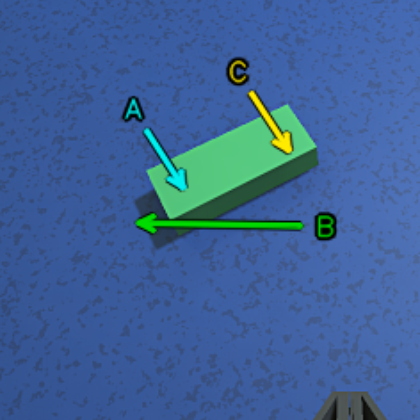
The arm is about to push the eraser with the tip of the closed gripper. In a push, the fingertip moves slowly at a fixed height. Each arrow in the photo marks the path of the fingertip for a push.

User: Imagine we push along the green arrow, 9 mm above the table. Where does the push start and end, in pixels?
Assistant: From (300, 225) to (139, 222)

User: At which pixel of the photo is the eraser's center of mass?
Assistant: (235, 167)

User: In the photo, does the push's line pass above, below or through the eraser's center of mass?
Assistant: Below it

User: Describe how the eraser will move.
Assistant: It slides, and turns clockwise by about 10° (seen from above).
